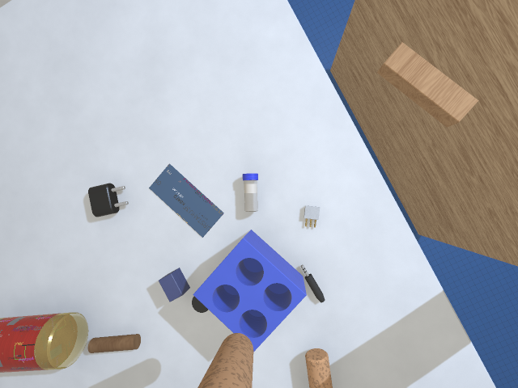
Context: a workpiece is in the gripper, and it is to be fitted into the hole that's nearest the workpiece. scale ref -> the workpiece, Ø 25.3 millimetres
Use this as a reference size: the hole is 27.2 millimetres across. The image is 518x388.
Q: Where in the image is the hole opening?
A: (253, 323)
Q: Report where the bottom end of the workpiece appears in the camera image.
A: (236, 351)
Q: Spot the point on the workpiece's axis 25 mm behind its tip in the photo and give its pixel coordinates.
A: (234, 360)
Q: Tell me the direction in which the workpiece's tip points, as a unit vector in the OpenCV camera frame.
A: [-0.01, 0.31, 0.95]
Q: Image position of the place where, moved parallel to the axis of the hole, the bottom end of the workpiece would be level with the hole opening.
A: (247, 316)
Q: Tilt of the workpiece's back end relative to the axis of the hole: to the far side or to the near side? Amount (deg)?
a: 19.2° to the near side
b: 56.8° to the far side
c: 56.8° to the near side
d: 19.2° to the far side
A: a
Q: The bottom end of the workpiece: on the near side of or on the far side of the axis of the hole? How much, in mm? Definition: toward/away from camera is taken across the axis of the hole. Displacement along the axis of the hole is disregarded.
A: 5.1 mm to the near side
